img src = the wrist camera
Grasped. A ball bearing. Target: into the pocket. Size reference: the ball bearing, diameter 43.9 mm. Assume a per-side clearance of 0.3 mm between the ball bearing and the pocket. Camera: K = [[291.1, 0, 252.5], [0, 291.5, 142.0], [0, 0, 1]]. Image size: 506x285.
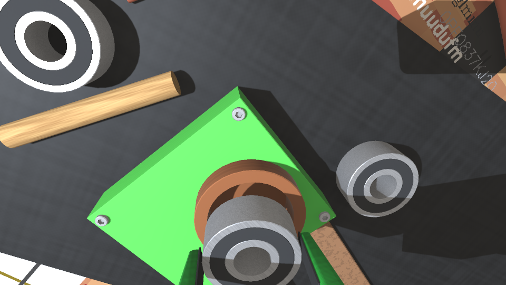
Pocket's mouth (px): (251, 220)
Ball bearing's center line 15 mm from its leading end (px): (251, 255)
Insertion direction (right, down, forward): [-0.11, -0.39, 0.92]
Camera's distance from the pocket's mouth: 15.4 cm
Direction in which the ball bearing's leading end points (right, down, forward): [-0.08, -0.39, 0.92]

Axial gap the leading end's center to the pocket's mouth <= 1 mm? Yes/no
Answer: No
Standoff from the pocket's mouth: 6.0 mm
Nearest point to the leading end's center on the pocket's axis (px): (252, 227)
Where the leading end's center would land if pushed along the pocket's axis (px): (248, 225)

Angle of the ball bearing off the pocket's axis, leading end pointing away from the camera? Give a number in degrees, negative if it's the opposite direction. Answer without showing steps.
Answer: 0

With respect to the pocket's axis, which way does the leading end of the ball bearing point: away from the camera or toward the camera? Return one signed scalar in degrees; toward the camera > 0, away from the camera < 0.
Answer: 0

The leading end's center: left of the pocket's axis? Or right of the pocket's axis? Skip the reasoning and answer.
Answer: Left

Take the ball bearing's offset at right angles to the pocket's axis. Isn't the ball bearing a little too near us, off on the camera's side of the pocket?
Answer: No

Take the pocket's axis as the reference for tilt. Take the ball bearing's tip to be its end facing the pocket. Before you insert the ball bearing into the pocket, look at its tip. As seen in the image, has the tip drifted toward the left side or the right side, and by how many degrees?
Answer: The right side, 2 degrees

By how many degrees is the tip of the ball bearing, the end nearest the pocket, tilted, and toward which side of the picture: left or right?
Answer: 2° to the right
